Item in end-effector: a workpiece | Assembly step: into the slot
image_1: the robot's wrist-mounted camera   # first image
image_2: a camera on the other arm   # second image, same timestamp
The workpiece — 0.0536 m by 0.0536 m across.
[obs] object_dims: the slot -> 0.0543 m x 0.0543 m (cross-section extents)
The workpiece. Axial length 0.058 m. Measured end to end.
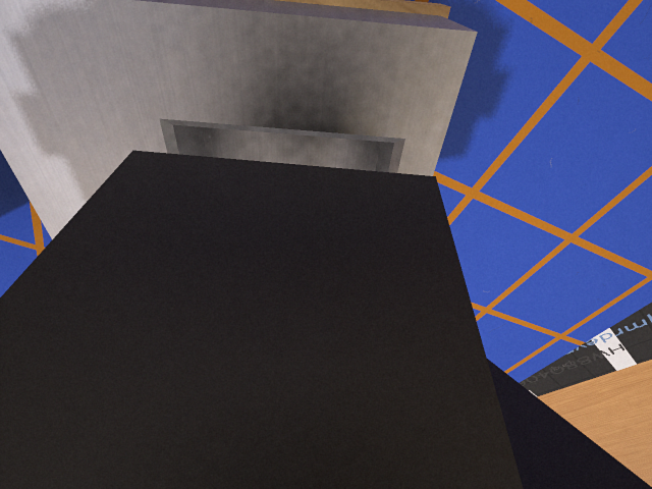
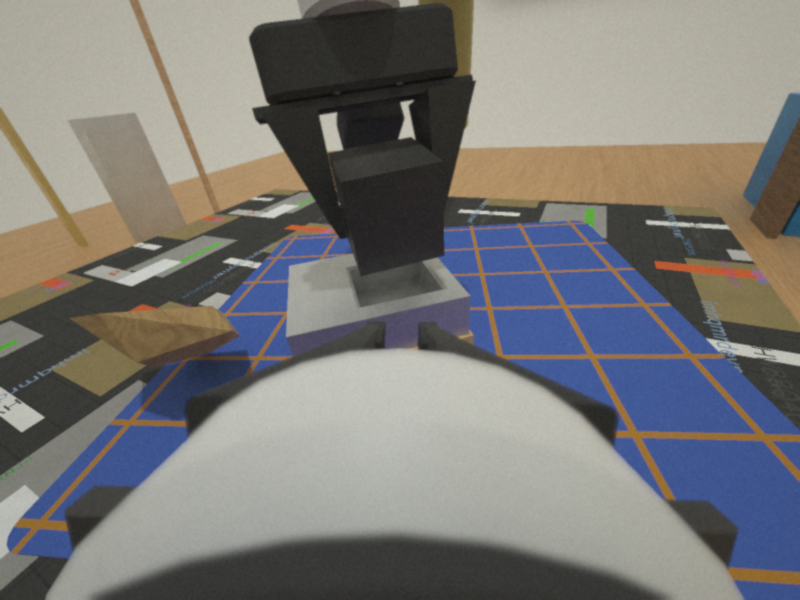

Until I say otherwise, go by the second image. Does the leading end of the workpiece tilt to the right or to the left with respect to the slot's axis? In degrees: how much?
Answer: right, 1 degree
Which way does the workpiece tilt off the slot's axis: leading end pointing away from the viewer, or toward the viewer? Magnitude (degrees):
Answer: away, 7 degrees
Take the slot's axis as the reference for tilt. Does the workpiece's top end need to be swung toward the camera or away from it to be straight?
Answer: The top end needs to be swung away from the camera.
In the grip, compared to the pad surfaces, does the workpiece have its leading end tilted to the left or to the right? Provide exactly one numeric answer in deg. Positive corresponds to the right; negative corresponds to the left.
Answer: 1
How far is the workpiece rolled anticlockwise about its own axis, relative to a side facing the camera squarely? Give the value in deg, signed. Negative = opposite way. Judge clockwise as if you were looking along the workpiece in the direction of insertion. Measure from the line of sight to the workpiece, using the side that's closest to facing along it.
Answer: 11
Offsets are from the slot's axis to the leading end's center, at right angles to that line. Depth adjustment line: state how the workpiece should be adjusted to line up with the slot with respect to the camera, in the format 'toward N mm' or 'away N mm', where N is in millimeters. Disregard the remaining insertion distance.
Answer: toward 6.0 mm
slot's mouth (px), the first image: (284, 227)
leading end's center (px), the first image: (287, 262)
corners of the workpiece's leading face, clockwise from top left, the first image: (133, 149), (435, 175), (381, 330), (199, 313)
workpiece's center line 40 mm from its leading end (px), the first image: (249, 461)
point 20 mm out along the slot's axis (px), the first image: (274, 275)
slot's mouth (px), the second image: (392, 277)
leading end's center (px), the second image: (392, 245)
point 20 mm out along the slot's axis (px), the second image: (389, 250)
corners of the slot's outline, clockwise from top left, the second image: (348, 268), (418, 254), (443, 287), (359, 305)
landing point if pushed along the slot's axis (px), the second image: (395, 272)
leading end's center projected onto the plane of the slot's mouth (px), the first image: (295, 212)
